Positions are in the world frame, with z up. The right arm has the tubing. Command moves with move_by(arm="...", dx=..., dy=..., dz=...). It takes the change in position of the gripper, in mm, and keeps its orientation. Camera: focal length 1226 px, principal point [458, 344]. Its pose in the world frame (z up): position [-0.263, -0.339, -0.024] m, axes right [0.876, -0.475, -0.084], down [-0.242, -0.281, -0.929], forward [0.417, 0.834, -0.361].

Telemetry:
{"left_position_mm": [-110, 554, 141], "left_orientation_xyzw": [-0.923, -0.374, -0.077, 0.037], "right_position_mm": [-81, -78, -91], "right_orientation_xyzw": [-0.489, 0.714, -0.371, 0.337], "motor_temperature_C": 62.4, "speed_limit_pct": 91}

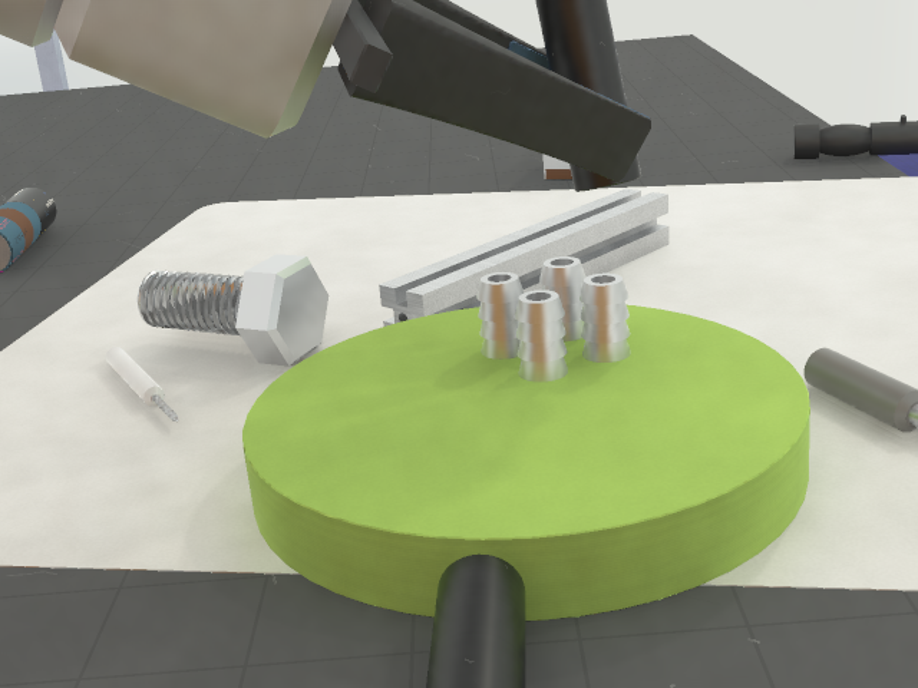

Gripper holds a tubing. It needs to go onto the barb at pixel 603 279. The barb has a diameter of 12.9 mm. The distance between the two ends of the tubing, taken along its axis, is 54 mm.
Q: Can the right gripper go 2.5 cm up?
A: move_by(arm="right", dx=0, dy=0, dz=25)
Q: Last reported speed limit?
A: 91%
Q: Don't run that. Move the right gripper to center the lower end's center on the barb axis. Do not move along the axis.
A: move_by(arm="right", dx=-6, dy=-5, dz=0)
